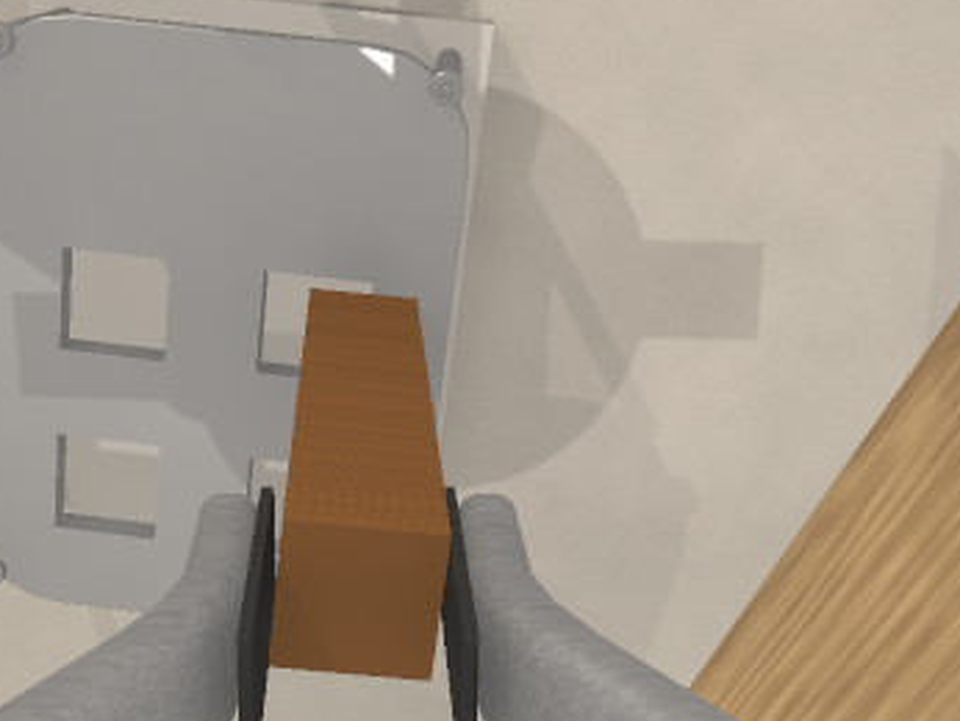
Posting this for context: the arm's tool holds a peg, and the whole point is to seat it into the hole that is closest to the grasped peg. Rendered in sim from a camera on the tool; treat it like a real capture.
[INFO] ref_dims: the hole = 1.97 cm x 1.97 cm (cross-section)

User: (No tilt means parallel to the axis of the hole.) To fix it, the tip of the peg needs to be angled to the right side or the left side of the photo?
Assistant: It needs to be angled to the right side.
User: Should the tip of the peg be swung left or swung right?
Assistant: It should be swung right.
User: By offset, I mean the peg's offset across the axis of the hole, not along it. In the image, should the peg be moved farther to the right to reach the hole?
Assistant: No
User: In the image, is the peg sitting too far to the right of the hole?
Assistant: Yes
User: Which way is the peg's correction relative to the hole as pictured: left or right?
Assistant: Left
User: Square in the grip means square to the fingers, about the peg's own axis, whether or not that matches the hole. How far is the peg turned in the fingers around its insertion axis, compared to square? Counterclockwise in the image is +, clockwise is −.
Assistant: -6.0°
